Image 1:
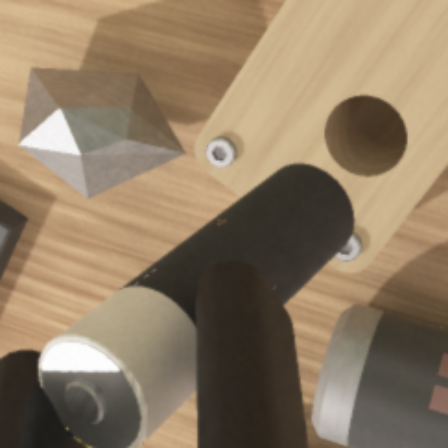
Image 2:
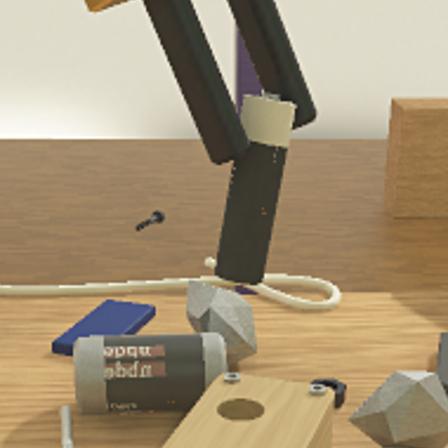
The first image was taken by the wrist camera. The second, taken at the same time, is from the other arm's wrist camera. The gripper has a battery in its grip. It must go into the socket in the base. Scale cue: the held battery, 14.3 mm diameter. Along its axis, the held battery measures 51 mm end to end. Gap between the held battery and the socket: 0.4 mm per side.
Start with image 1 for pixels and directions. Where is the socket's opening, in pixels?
[365, 136]

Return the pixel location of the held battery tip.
[309, 209]

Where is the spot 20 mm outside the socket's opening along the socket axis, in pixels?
[339, 167]

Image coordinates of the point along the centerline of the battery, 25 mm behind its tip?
[216, 289]

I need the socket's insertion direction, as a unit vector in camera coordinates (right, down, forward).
[0.33, -0.26, 0.91]

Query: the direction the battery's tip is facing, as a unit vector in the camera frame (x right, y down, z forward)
[0.51, -0.34, 0.79]

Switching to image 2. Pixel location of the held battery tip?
[238, 279]

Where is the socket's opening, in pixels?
[240, 409]

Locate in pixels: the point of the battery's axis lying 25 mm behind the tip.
[253, 191]

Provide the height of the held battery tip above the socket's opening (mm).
43.0

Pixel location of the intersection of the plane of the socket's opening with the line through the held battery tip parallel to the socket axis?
[237, 411]

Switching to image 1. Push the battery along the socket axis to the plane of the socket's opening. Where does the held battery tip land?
[372, 133]

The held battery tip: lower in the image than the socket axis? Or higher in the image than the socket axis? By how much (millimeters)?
0.6 mm higher

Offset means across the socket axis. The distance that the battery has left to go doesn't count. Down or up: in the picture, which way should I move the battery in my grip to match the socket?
down

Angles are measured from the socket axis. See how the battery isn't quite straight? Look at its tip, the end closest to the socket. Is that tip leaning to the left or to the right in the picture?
Right

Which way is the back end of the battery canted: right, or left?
It's canted left.

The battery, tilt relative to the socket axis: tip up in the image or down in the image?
Up

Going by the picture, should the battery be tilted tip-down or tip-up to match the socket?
tip-down
